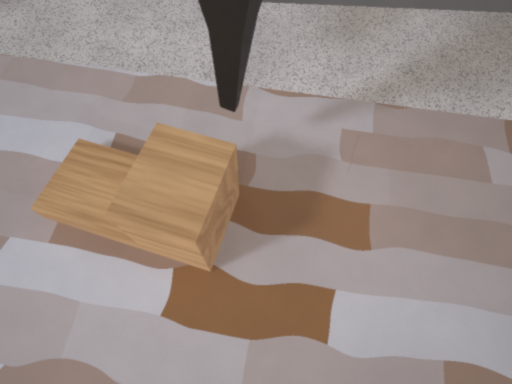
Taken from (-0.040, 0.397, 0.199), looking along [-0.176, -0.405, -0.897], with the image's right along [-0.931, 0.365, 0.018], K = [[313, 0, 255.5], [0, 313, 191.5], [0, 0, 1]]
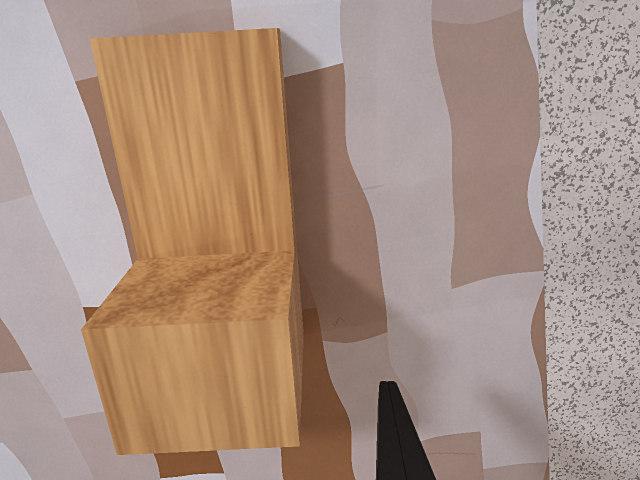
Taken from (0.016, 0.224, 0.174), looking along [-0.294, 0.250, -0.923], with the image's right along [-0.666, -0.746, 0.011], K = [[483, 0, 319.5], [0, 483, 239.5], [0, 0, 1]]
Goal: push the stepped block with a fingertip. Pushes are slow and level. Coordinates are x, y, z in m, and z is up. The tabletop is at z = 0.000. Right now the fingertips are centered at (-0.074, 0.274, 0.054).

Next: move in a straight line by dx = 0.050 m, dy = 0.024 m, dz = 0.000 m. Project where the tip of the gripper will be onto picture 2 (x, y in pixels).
(215, 334)

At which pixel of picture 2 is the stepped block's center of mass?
(213, 281)

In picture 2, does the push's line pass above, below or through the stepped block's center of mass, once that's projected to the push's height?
Through it

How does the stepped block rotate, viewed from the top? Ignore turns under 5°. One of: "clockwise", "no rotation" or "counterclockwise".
no rotation
